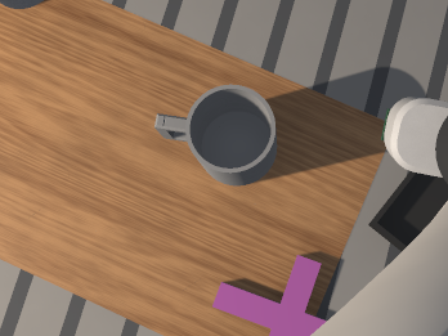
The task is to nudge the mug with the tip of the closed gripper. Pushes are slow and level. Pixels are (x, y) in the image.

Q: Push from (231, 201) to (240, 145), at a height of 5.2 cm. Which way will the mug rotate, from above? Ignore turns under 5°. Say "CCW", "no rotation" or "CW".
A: CCW
